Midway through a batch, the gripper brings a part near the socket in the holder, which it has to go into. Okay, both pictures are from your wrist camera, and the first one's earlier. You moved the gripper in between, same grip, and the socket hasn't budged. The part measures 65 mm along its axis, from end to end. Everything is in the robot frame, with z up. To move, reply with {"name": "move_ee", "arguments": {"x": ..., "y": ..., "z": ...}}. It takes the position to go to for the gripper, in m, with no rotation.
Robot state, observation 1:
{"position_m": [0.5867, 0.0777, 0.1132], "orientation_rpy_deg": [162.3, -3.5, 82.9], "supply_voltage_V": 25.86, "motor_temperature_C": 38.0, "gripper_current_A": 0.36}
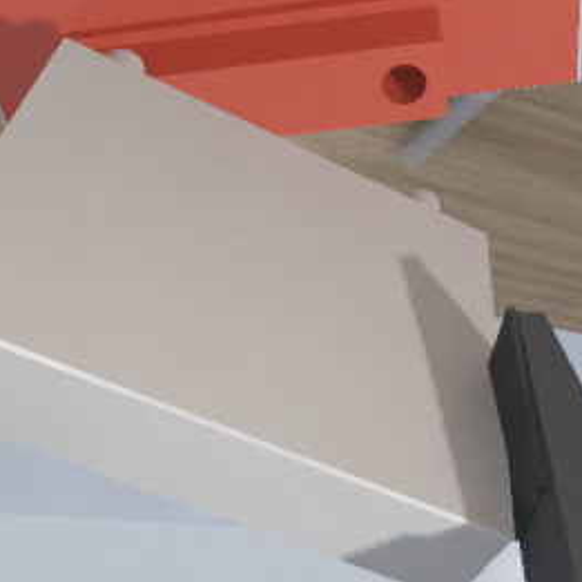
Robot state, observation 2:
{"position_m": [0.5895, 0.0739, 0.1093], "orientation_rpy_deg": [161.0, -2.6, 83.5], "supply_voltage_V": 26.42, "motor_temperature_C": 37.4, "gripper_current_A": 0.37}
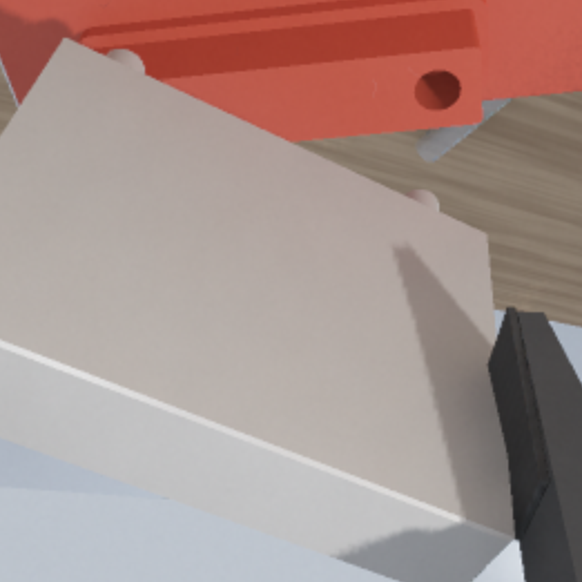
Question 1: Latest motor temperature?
37.4 C

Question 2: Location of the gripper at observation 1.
[0.5867, 0.0777, 0.1132]

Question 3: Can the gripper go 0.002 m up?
{"name": "move_ee", "arguments": {"x": 0.5895, "y": 0.0739, "z": 0.1113}}
